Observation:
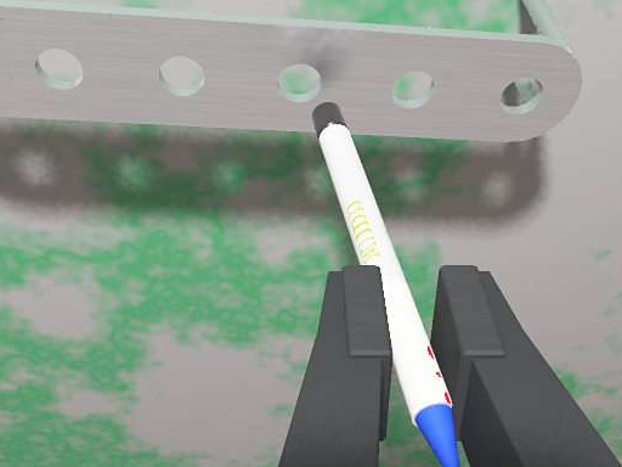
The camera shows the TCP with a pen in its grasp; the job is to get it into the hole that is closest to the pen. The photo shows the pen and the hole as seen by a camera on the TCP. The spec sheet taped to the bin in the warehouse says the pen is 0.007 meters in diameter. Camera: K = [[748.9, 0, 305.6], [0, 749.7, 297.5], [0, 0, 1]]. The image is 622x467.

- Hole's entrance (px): (299, 83)
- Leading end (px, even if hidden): (325, 112)
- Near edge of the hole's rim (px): (296, 64)
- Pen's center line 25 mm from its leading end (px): (350, 181)
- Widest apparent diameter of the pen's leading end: 22 px
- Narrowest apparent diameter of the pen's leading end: 18 px
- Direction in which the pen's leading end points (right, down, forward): [-0.19, -0.74, 0.65]
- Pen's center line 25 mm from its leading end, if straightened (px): (335, 182)
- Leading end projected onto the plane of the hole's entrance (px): (322, 91)
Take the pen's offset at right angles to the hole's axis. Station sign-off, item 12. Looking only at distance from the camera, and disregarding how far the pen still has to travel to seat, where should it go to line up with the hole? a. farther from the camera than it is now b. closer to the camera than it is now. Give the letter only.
b
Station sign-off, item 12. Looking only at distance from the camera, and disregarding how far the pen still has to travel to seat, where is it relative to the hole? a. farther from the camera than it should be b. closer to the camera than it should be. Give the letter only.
a
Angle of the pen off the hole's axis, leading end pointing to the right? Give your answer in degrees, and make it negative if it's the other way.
-7
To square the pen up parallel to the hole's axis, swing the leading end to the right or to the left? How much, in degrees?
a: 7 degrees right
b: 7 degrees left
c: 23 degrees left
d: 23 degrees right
a
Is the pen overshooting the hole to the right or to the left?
right
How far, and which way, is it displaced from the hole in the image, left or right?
5.2 mm right
